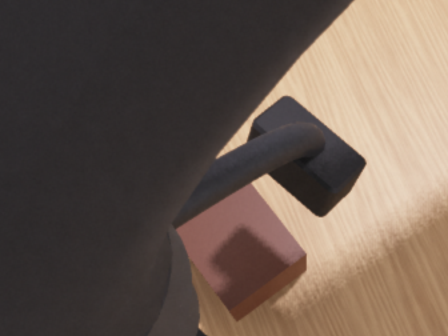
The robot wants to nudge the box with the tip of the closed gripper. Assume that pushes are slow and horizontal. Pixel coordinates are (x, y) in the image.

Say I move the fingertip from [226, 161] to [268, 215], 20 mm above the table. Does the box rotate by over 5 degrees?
Yes
